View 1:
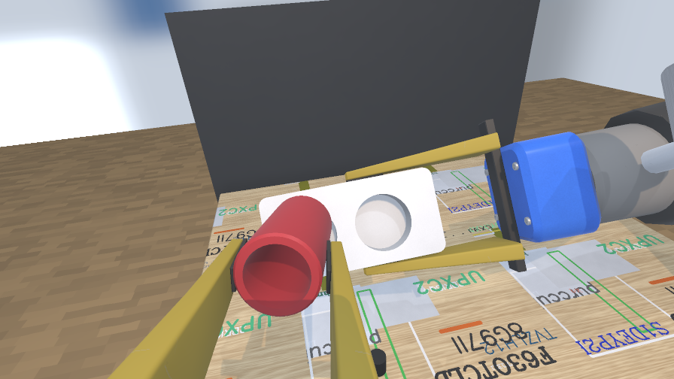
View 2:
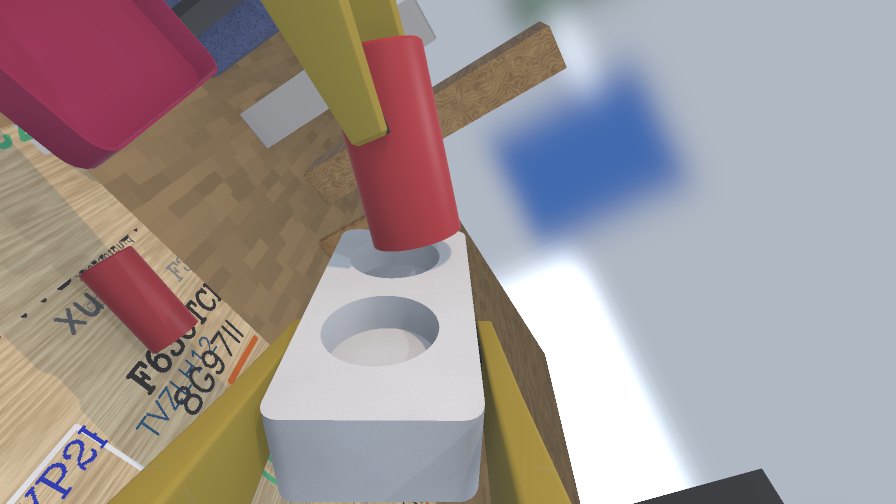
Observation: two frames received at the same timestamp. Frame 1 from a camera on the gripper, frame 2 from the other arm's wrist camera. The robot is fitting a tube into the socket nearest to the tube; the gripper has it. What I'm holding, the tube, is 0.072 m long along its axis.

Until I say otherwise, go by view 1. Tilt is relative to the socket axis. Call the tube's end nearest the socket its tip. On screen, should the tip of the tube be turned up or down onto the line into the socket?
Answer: down
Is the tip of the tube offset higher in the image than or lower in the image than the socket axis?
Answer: Higher
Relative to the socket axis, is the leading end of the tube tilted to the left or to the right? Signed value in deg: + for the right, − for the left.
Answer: 5
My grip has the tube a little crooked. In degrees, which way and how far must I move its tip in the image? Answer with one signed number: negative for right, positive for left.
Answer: 5°
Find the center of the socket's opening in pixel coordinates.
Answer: [308, 237]
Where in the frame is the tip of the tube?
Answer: [302, 224]
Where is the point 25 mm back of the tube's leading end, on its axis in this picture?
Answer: [295, 238]
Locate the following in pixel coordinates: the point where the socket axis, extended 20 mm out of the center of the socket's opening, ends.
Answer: [307, 240]
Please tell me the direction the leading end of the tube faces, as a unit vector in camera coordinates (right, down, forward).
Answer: [0.04, -0.19, 0.98]
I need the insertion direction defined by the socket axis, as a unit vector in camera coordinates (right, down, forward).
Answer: [-0.05, 0.06, 1.00]
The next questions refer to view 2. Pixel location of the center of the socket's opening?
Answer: [395, 256]
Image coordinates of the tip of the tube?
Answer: [417, 234]
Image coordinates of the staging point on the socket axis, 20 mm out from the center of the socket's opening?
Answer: [393, 211]
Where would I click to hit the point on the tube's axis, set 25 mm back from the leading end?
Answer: [402, 175]
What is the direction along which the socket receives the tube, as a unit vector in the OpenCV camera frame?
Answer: [-0.02, 0.89, 0.45]
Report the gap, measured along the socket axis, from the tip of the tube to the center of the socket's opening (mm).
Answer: 9
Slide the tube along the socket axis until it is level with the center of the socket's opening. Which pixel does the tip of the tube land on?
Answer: [417, 254]
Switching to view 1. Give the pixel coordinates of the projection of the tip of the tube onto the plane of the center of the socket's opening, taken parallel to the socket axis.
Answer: [303, 223]
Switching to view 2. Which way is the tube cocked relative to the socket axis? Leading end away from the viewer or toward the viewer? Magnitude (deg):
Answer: 9° toward
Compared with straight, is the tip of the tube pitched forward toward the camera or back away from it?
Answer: The tip is pitched forward toward the camera.
